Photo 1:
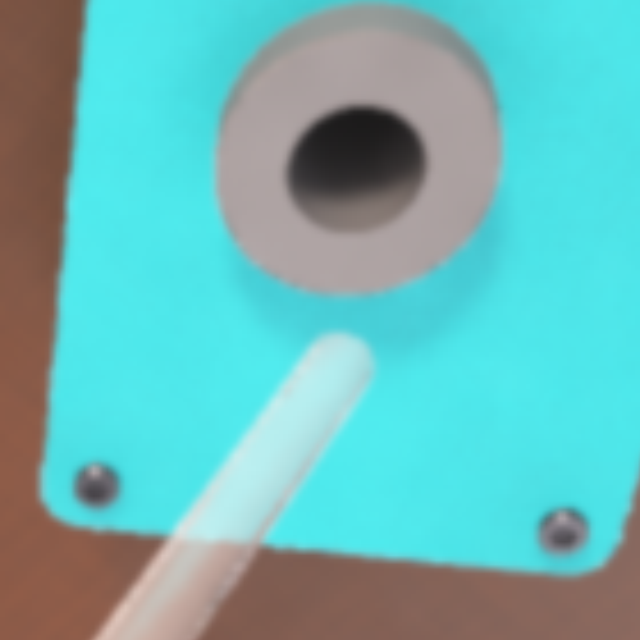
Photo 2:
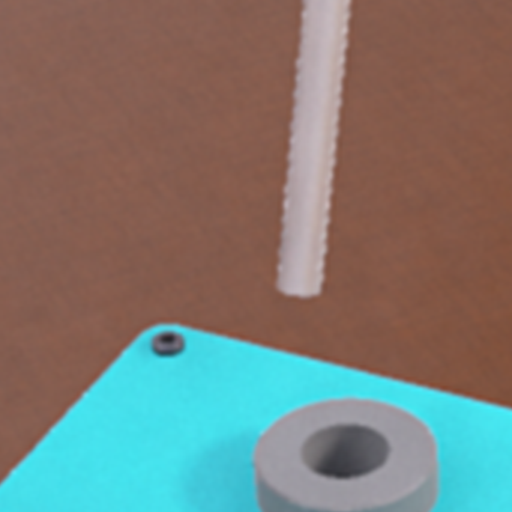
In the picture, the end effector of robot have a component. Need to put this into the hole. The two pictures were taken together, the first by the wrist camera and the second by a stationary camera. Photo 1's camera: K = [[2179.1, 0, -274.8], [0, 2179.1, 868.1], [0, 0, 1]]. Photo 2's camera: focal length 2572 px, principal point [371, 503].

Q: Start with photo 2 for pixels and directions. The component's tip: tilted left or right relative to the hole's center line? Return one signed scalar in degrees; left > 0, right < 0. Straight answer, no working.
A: 9
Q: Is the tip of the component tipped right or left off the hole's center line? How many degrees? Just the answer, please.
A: left, 9°
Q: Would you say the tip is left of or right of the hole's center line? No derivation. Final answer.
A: left
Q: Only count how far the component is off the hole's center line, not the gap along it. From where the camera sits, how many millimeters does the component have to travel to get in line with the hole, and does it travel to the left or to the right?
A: 4.6 mm, to the right
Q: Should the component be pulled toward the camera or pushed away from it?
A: pulled
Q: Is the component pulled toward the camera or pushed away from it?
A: pushed
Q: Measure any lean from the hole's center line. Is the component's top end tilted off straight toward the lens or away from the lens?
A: Away from the lens, 15 degrees.
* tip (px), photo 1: [340, 365]
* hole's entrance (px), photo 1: [355, 170]
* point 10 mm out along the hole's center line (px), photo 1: [356, 223]
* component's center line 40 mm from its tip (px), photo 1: [158, 622]
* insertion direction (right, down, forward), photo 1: [0.21, -0.67, 0.72]
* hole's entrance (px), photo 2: [345, 451]
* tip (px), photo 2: [298, 288]
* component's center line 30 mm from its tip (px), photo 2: [321, 54]
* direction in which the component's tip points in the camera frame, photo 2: [-0.10, 0.91, 0.40]
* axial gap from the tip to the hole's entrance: 24.0 mm
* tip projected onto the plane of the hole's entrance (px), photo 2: [309, 439]
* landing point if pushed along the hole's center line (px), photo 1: [341, 229]
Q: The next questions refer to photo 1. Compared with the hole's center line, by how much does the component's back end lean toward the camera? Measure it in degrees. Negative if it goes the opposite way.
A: 4
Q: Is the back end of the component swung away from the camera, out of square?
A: No
